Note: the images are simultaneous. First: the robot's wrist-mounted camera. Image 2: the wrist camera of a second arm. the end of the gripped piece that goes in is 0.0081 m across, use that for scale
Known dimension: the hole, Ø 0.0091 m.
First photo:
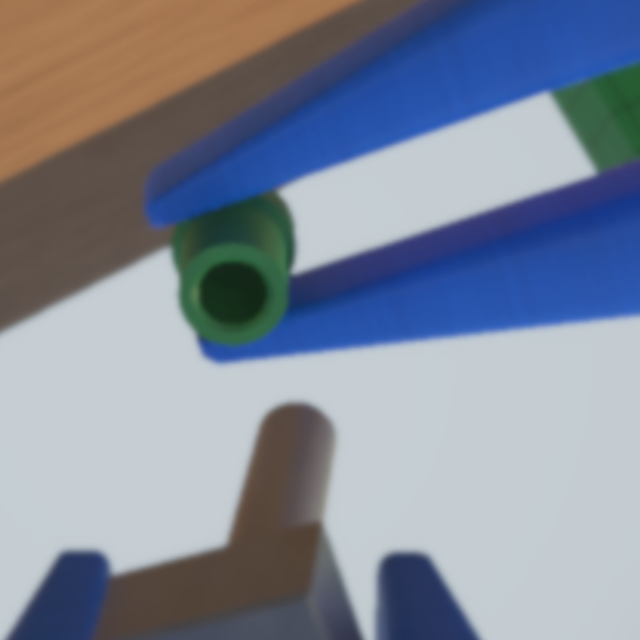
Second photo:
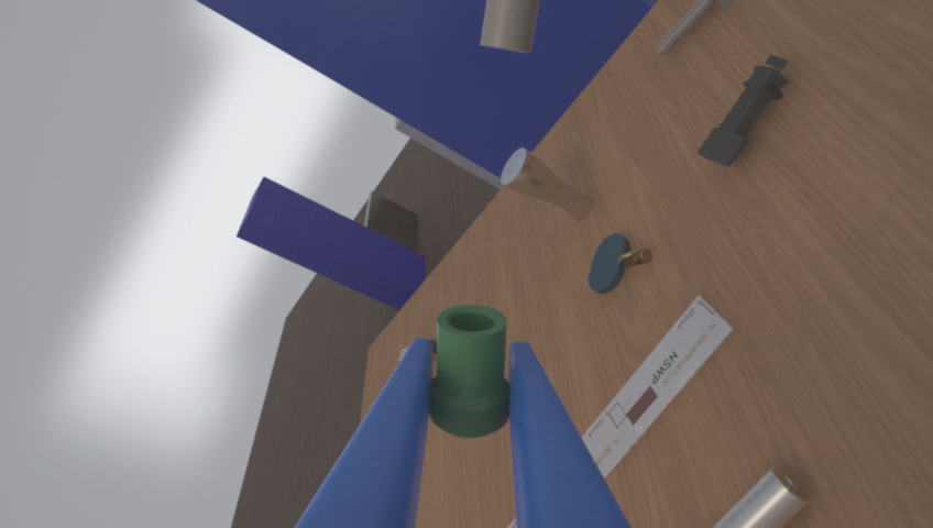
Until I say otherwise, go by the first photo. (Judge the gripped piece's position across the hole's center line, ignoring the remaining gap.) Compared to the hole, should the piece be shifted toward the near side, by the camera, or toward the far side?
Toward the far side, 6.6 mm.
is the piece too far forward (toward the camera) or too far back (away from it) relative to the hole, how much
too far forward, 6.6 mm
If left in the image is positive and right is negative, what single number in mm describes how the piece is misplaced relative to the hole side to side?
-7.0 mm
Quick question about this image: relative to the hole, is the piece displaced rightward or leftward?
It's displaced rightward.
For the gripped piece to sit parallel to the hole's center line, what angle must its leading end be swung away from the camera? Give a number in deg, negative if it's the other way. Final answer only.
-5.6
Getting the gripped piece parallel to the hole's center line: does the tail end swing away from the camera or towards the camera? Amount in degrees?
Away, 5.6 deg
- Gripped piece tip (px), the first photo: [296, 439]
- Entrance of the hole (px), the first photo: [232, 295]
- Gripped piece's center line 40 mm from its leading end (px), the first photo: [254, 628]
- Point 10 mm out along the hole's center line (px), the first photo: [232, 327]
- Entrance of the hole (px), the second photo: [472, 319]
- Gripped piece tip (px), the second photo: [505, 49]
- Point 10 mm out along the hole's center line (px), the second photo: [473, 273]
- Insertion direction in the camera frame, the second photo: [-0.02, 0.93, 0.37]
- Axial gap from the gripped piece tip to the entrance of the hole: 52.5 mm
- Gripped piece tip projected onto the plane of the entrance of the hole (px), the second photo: [492, 340]
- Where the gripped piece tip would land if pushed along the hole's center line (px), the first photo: [286, 246]
